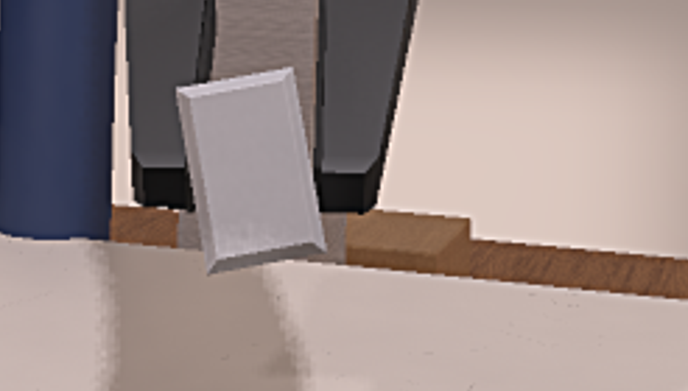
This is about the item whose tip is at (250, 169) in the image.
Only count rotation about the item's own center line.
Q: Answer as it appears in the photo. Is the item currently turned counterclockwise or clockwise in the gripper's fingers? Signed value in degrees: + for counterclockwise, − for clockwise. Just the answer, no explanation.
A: +12
